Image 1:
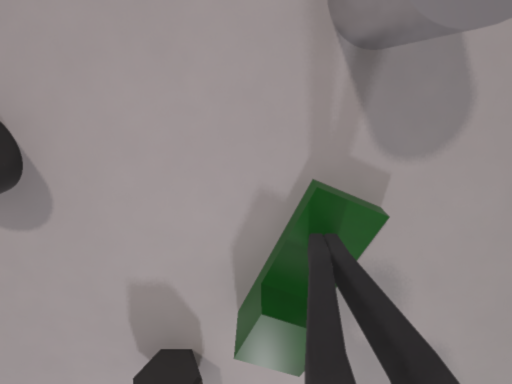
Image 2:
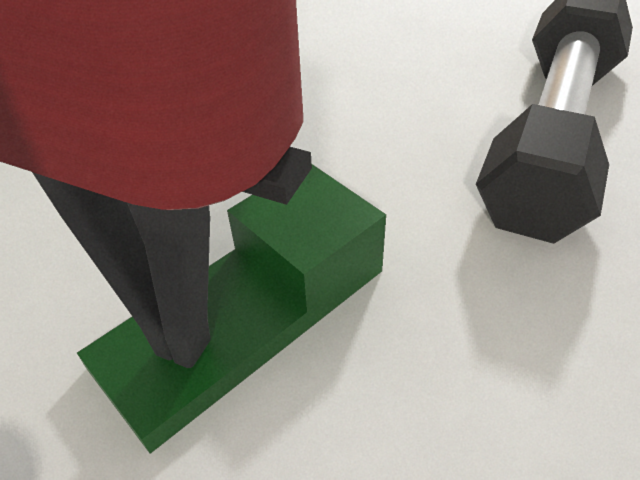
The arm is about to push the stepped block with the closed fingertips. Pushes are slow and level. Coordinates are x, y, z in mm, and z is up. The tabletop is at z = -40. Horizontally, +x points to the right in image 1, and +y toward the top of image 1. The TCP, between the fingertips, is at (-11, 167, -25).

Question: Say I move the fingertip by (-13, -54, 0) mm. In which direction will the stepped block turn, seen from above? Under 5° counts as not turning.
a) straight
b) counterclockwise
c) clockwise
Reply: a

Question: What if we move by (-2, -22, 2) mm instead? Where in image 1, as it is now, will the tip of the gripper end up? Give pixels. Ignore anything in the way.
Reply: (316, 274)

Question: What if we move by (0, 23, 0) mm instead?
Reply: (326, 211)

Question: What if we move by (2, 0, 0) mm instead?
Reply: (325, 244)
